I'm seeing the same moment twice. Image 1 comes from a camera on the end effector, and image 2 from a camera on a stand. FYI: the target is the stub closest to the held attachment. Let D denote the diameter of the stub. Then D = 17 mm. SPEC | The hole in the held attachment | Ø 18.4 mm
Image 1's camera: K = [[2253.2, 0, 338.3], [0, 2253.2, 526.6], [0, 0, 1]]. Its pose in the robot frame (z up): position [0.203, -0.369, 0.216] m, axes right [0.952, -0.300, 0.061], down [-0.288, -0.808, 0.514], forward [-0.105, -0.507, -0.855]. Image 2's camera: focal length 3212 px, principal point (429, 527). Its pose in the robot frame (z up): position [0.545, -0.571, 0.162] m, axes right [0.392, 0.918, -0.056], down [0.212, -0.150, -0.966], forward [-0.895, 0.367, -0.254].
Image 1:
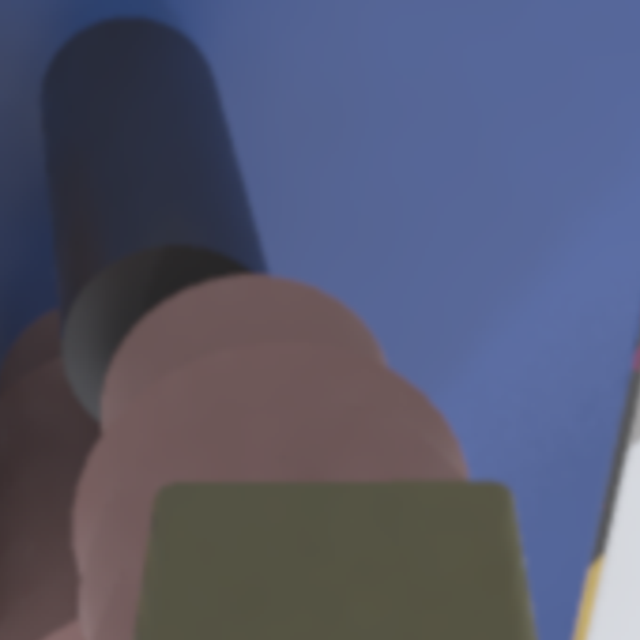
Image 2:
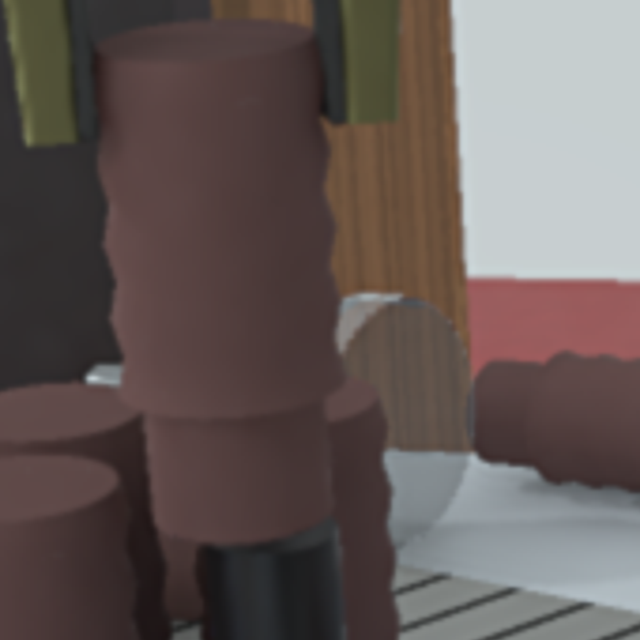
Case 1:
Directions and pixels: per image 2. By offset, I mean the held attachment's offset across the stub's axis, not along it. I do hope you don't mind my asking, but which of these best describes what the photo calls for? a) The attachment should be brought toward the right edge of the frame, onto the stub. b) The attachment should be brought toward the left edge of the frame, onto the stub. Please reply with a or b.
a
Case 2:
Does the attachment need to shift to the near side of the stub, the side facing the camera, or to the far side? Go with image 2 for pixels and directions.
far
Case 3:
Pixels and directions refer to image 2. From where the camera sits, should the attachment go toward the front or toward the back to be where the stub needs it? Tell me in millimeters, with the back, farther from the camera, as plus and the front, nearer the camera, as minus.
+5.1 mm
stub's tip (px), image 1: (174, 347)
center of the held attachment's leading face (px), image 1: (247, 406)
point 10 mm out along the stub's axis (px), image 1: (186, 409)
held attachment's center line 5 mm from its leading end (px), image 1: (255, 438)
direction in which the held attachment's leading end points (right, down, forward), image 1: [-0.14, -0.52, 0.84]
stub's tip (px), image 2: (270, 530)
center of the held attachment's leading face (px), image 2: (243, 514)
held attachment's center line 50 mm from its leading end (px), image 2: (210, 116)
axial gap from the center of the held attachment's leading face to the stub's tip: 4.2 mm
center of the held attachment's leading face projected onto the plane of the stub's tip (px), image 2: (246, 546)
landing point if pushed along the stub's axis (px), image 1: (241, 380)
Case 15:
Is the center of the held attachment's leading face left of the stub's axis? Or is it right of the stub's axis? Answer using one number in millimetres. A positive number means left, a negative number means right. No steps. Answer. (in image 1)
-4.5
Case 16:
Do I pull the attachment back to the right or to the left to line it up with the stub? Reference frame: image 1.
left
